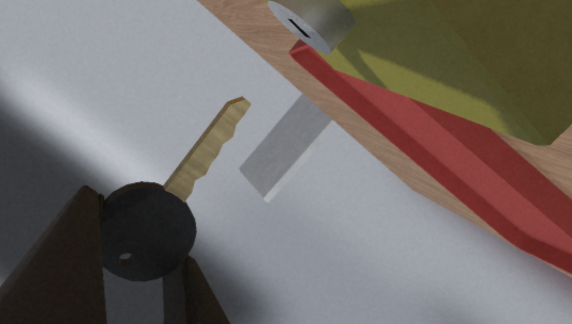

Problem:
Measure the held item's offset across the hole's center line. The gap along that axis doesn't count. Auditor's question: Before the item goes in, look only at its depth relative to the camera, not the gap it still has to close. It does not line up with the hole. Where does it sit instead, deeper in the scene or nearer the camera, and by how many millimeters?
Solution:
Nearer the camera, 2 mm

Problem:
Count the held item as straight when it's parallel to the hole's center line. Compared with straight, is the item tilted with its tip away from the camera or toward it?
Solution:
It's tilted with its tip toward the camera.

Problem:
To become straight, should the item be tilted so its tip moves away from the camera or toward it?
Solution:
It should be tilted so its tip moves away from the camera.

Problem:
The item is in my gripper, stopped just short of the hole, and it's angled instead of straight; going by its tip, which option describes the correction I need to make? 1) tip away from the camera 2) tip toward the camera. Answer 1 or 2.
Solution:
1

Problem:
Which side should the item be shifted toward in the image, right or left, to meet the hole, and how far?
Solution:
Left, 1 mm

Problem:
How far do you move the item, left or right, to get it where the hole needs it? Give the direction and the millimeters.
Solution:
1 mm left

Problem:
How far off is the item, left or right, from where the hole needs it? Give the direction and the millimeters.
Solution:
1 mm right
